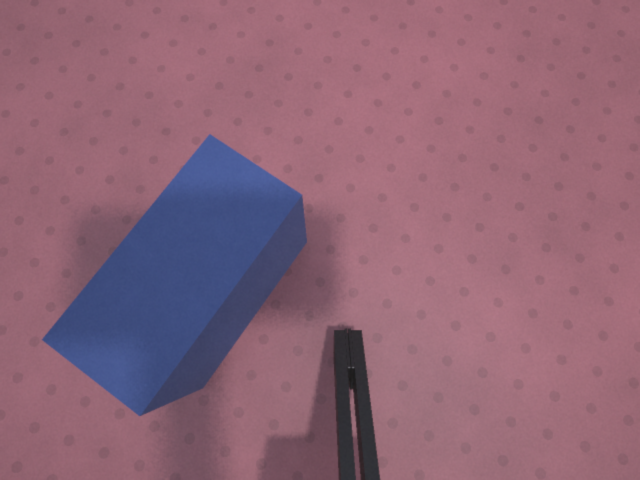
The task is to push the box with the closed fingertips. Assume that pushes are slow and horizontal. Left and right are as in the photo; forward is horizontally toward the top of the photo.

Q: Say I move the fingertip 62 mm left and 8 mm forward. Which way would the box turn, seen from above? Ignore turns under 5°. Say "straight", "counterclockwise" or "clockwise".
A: clockwise

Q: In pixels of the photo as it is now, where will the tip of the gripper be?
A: (162, 315)

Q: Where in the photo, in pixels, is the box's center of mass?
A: (206, 279)

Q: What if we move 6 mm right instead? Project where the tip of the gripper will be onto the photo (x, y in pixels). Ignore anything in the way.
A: (365, 339)

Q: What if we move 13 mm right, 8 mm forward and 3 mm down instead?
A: (383, 316)
